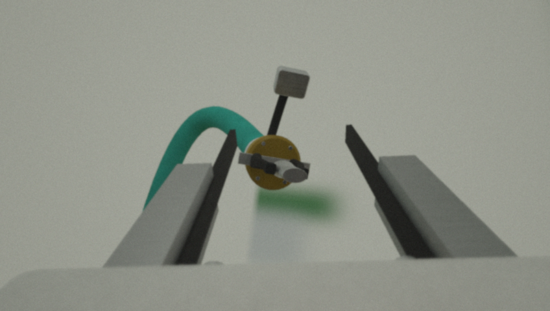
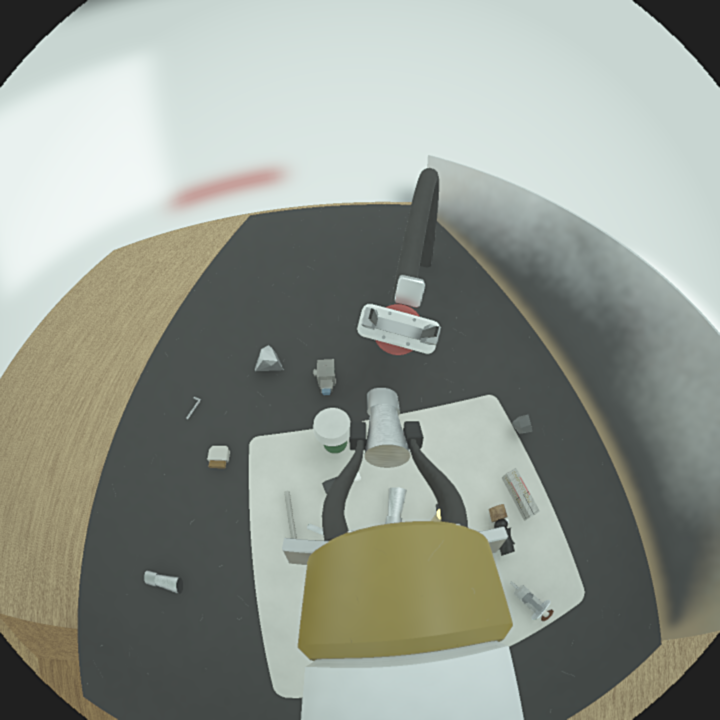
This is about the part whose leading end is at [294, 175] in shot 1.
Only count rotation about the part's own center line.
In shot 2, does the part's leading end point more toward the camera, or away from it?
Away

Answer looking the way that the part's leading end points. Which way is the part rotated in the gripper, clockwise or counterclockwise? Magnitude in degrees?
5° clockwise
